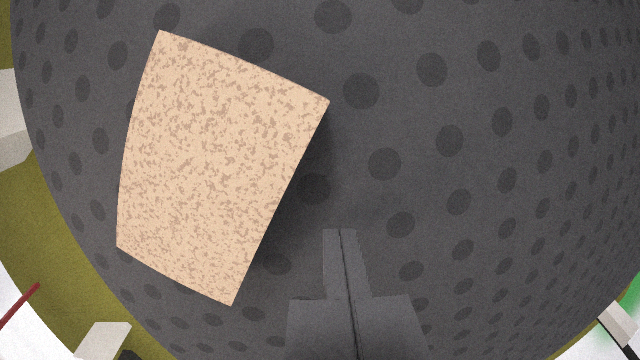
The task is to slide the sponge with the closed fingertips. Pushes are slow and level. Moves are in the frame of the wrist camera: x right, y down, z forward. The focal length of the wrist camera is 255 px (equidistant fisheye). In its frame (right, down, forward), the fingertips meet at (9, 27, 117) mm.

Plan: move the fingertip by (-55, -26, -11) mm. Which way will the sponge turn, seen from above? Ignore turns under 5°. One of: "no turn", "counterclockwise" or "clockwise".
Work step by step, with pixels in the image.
The push goes from (338, 238) to (215, 181).
In the image, it goes mostly left.
The center of mass is at (202, 178).
The push's line passes through the center of mass.
Pushing left, through the center of mass, slides it with almost no turn.
Answer: no turn
